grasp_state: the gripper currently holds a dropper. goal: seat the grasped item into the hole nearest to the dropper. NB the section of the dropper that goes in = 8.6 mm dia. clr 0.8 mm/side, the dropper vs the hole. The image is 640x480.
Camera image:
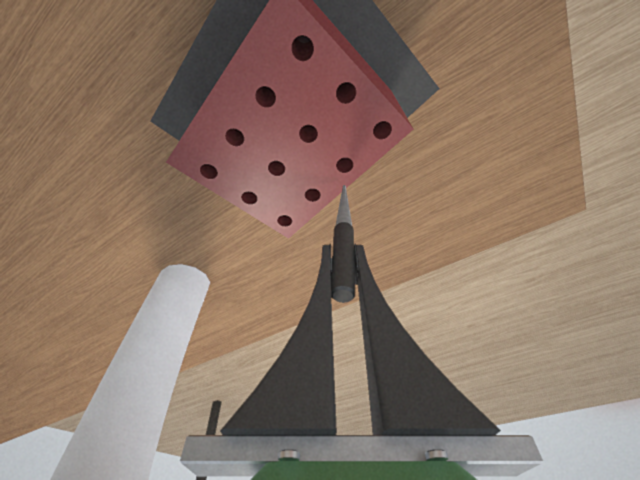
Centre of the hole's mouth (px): (344, 165)
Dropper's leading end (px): (344, 186)
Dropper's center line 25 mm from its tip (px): (343, 211)
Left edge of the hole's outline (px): (336, 166)
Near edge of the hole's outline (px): (343, 157)
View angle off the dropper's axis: 31°
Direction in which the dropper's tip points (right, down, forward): [0.07, -0.65, 0.76]
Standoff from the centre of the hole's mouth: 8.7 mm
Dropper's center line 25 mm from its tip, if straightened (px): (348, 213)
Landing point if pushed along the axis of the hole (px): (343, 178)
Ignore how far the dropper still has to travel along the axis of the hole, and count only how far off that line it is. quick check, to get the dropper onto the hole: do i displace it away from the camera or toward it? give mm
toward the camera, 8.4 mm
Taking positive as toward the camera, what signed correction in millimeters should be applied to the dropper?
+8.4 mm
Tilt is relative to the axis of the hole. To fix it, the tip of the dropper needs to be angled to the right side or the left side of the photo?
It needs to be angled to the left side.
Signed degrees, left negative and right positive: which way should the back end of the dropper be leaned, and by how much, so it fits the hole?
+4°
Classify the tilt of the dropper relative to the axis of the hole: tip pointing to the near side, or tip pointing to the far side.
Far side
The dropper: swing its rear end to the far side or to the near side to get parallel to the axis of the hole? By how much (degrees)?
3° to the far side
